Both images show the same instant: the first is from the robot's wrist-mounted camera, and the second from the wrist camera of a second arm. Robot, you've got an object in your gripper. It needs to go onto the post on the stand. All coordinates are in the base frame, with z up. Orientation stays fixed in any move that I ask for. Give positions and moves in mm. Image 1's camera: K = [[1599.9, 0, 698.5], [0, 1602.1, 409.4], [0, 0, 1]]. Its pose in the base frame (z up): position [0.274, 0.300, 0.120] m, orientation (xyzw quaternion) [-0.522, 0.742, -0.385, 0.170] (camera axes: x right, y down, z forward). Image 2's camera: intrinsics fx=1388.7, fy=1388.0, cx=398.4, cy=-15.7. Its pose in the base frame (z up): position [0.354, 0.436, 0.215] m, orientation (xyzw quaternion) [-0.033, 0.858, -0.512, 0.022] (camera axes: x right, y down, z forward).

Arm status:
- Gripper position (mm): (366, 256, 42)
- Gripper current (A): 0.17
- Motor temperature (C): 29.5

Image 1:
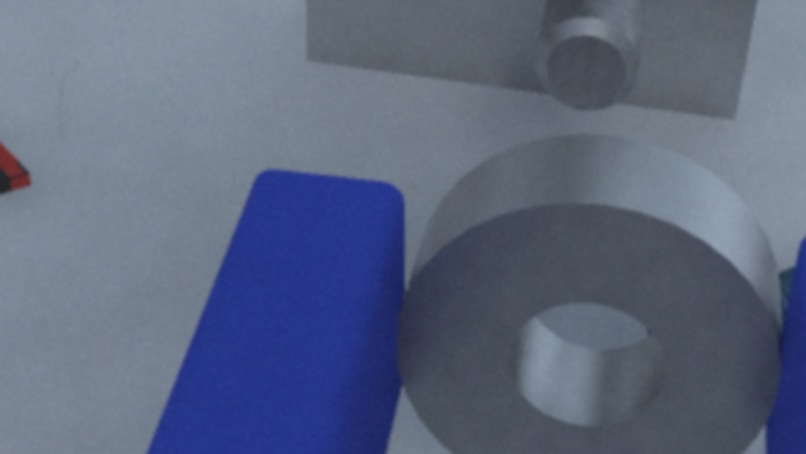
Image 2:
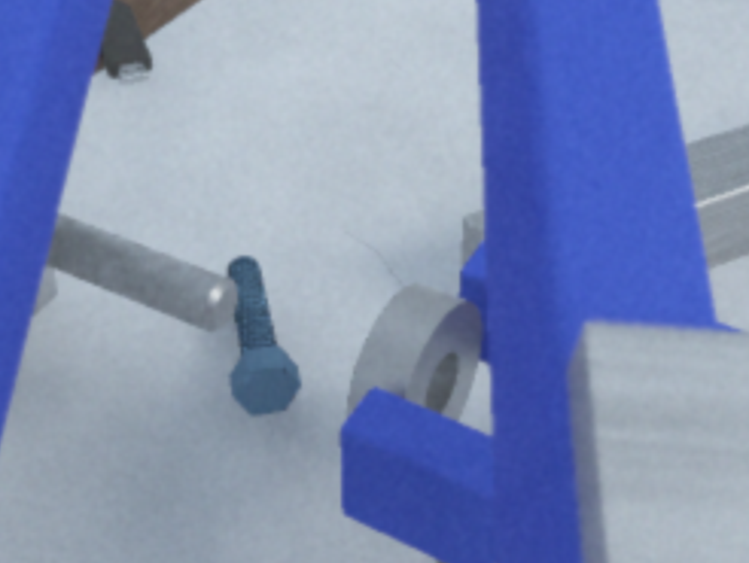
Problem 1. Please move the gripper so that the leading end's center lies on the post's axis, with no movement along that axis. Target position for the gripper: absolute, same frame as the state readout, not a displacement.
(367, 259, 44)
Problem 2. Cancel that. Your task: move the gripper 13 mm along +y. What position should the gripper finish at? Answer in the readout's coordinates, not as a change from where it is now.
(366, 269, 42)
